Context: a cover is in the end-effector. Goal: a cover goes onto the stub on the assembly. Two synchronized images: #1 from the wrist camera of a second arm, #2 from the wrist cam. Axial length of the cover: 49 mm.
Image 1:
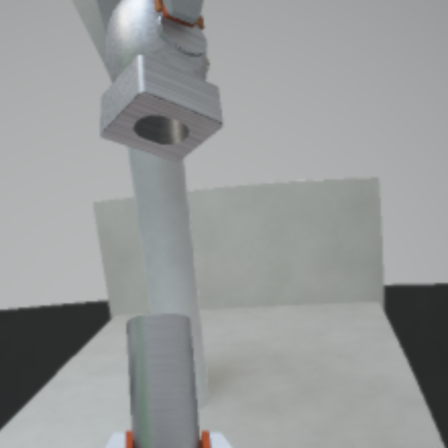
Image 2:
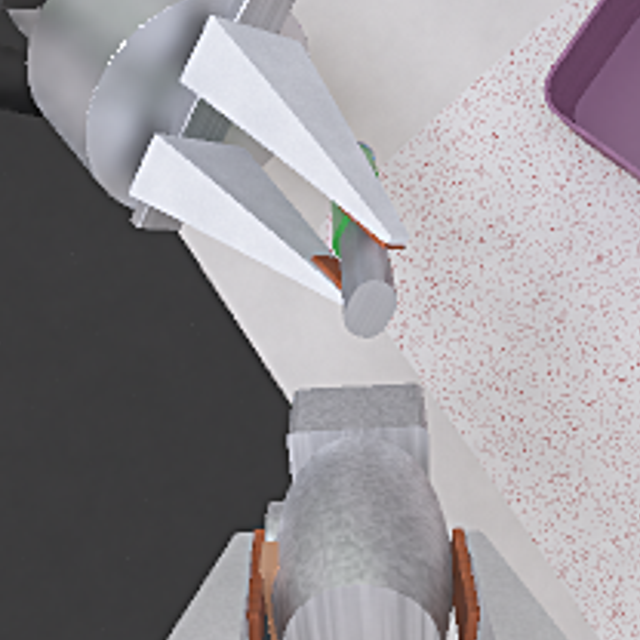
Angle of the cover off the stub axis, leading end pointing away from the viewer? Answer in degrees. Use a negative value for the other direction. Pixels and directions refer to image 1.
2
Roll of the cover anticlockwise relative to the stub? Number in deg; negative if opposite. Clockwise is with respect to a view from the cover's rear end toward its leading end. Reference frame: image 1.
29
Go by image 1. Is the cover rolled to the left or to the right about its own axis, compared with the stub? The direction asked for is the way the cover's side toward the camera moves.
Right
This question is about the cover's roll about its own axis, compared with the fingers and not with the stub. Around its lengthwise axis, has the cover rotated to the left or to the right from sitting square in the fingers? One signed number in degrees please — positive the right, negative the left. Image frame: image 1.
4
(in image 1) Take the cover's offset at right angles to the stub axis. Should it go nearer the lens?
No
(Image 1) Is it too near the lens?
Yes
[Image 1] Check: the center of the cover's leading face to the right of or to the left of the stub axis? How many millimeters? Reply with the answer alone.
Right, 4.6 mm
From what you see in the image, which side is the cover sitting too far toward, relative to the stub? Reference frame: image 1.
The right
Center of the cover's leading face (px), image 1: (161, 130)
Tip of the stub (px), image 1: (158, 322)
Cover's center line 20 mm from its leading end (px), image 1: (158, 78)
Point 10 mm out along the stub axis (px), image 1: (155, 283)
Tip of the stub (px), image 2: (370, 309)
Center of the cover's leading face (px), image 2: (361, 450)
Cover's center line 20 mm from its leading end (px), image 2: (361, 519)
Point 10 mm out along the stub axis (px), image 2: (372, 327)
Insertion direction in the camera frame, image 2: [0.00, -0.55, 0.84]
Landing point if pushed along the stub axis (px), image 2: (352, 320)
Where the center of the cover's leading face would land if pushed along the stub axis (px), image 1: (177, 317)
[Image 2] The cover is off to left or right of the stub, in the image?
Left
